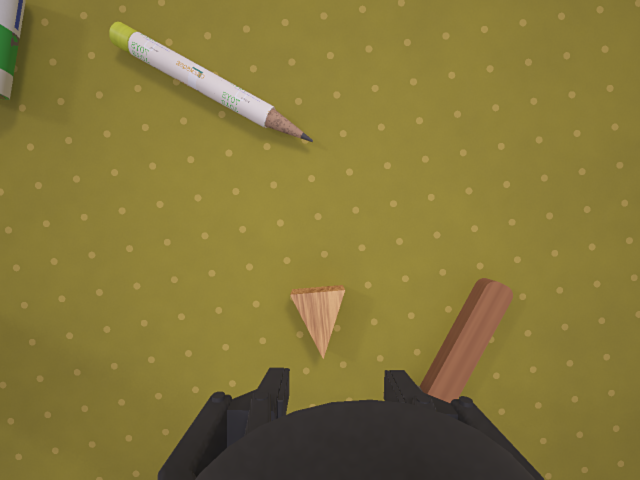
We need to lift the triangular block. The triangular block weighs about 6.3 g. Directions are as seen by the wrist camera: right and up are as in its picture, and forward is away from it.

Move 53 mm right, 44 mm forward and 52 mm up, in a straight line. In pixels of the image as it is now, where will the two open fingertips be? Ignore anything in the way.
(386, 259) and (457, 261)

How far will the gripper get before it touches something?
All the way

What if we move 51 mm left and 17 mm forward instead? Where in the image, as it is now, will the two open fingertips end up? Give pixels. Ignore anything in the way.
(191, 366) and (275, 367)

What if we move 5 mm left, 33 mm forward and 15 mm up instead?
(285, 326) and (361, 328)

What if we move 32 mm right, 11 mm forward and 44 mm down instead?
(358, 463) and (445, 464)

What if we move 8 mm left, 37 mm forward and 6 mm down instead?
(282, 361) and (356, 362)

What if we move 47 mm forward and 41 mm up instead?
(297, 277) and (367, 279)

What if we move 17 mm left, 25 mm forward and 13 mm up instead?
(261, 334) and (341, 336)

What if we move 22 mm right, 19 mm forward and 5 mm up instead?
(335, 354) and (418, 356)

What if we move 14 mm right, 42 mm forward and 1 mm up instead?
(321, 347) and (393, 348)
